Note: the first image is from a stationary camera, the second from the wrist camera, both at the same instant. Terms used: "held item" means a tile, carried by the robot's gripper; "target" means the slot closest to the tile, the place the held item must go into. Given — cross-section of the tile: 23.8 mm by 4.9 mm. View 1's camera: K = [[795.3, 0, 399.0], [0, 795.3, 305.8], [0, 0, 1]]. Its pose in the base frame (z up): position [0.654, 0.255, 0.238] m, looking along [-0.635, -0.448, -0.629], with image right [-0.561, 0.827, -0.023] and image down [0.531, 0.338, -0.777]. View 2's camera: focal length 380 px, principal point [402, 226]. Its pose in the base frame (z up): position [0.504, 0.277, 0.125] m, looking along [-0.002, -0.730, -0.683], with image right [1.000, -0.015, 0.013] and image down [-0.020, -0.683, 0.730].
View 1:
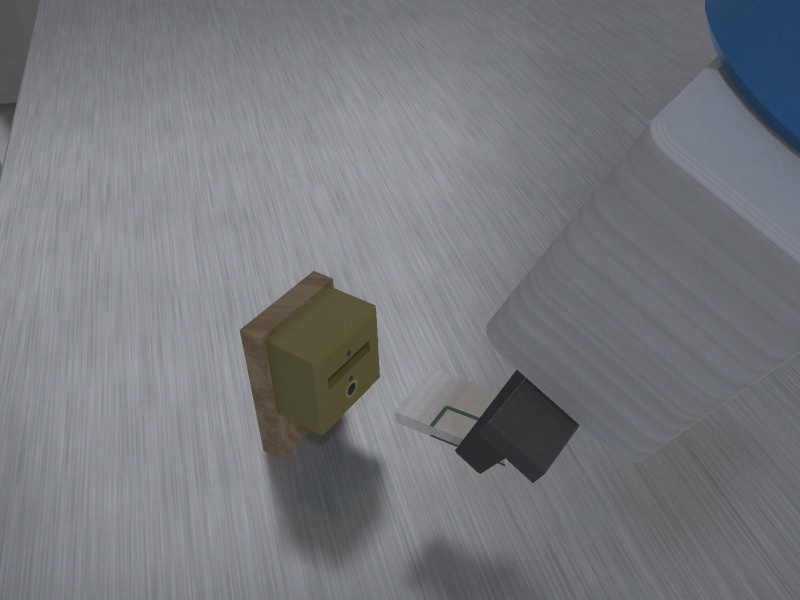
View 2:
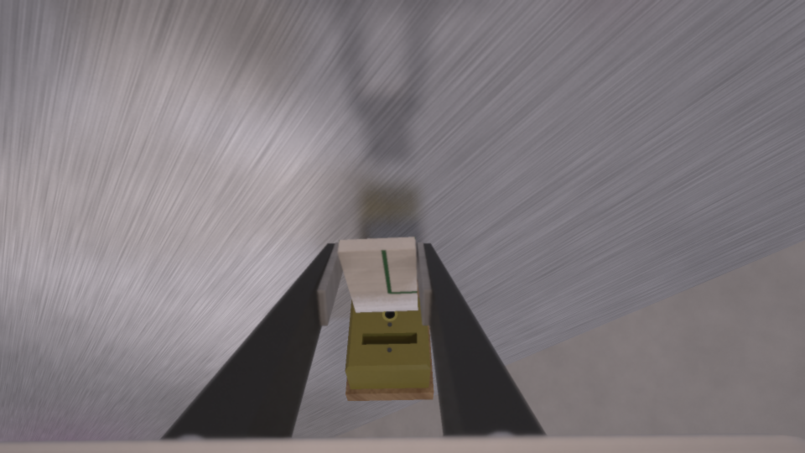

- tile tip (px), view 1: [414, 394]
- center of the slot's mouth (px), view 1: [349, 364]
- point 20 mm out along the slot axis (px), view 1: [396, 386]
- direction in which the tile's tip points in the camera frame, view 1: [-0.84, -0.27, 0.47]
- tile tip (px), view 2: [386, 305]
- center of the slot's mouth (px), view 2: [389, 338]
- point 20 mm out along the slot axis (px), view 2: [387, 315]
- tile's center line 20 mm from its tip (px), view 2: [382, 278]
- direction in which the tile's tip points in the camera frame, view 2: [0.05, 0.64, 0.77]
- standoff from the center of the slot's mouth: 27.2 mm
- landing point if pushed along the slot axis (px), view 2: [389, 338]
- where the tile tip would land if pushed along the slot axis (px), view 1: [349, 364]
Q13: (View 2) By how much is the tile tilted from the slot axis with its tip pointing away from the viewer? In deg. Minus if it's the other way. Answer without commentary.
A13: 3
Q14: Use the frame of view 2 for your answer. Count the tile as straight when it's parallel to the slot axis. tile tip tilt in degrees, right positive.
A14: 2
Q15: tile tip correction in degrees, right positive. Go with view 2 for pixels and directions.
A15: -2
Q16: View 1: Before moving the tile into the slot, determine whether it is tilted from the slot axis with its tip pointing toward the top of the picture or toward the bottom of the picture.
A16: down
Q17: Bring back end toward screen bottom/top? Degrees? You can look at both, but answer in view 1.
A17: Toward screen bottom, 4°
